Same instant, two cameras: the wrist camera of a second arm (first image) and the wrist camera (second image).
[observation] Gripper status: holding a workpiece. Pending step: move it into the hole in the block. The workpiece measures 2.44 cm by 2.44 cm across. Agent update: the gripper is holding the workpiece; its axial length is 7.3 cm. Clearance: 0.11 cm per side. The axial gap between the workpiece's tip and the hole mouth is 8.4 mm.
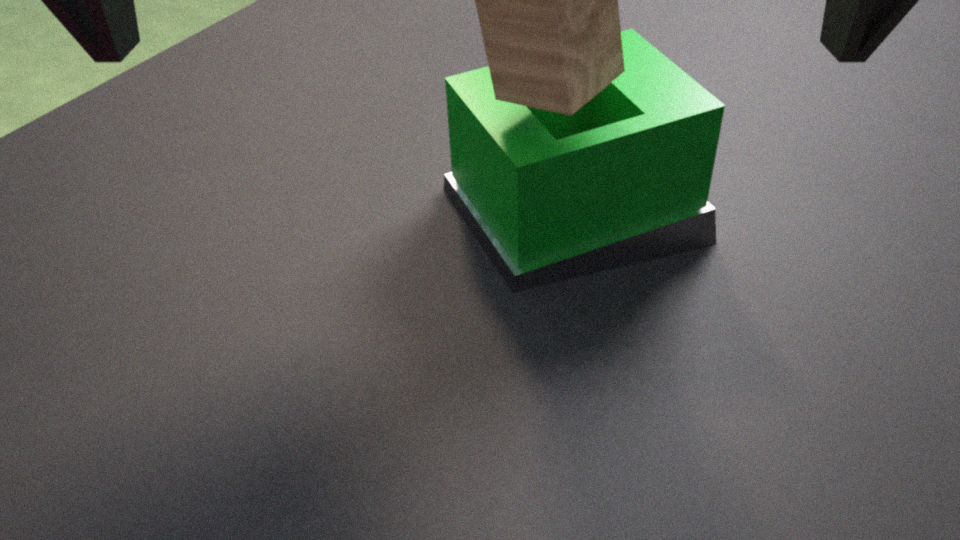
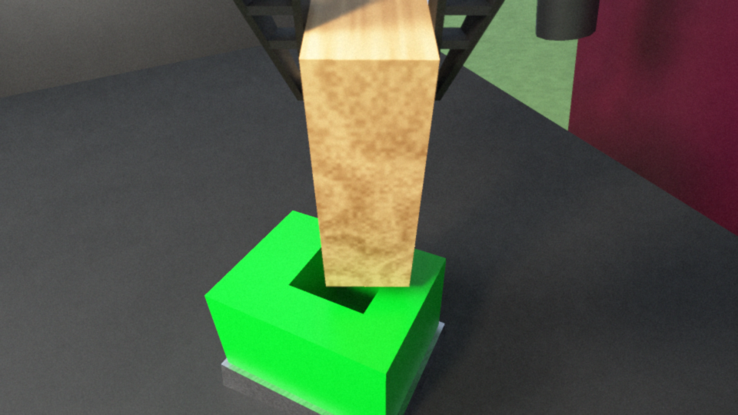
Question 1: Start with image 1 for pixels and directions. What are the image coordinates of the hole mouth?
[577, 101]

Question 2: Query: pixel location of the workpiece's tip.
[559, 85]

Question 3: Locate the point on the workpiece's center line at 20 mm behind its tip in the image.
[548, 12]

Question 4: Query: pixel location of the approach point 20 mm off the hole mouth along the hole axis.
[580, 34]

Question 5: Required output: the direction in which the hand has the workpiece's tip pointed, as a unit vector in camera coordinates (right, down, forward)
[0.20, 0.78, 0.60]

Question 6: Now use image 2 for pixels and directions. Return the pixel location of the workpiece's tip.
[367, 252]

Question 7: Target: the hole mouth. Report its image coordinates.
[345, 270]

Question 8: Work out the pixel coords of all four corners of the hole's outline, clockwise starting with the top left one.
[331, 235], [400, 257], [363, 314], [288, 285]

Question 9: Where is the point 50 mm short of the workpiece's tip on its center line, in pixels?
[368, 122]

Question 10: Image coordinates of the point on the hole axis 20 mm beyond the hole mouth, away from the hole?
[342, 222]

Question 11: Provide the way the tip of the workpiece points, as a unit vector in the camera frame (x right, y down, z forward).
[-0.01, 0.67, 0.74]

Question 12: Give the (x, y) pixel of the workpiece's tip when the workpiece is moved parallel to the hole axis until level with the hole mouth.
[368, 272]

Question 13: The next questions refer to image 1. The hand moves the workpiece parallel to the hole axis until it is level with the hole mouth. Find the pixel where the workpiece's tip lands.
[559, 113]

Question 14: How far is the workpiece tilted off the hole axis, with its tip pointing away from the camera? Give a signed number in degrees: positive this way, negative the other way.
-5

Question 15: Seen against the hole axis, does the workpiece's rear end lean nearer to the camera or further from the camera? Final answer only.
Further

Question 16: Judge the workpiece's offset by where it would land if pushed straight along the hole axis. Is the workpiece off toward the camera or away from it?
toward

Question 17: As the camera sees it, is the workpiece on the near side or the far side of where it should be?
the near side

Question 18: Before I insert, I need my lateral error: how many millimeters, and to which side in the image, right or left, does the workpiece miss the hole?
4.7 mm, left

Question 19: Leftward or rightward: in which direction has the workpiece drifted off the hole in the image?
Leftward

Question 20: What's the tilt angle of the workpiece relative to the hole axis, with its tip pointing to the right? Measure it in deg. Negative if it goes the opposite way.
10

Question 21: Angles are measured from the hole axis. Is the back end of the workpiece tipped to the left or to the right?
left

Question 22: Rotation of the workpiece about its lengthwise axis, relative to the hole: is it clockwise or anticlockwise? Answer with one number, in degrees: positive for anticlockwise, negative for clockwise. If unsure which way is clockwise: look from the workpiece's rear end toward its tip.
27
